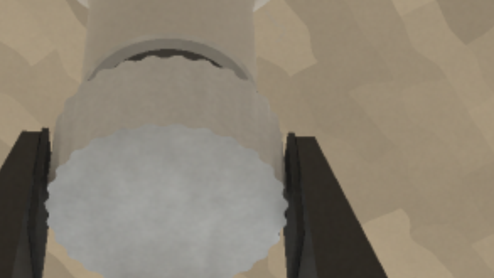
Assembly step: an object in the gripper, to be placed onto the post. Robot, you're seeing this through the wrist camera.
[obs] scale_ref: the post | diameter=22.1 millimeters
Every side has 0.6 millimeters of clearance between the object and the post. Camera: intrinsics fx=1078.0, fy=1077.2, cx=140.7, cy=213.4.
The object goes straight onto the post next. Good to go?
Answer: Yes. It's lined up and straight, so slide it straight on.
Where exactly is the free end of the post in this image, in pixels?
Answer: (168, 107)
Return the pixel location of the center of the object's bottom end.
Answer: (167, 145)
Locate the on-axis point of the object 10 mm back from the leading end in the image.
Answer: (166, 206)
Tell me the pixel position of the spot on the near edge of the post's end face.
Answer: (170, 38)
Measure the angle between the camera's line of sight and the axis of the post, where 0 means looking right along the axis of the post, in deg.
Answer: 41°
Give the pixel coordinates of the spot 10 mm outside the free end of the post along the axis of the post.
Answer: (167, 164)
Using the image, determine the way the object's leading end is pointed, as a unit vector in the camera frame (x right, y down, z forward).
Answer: [0.03, -0.73, 0.69]
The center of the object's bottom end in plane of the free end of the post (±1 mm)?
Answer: No
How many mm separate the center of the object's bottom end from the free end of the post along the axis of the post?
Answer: 7 mm
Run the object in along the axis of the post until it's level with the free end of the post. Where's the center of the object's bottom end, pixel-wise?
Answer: (168, 107)
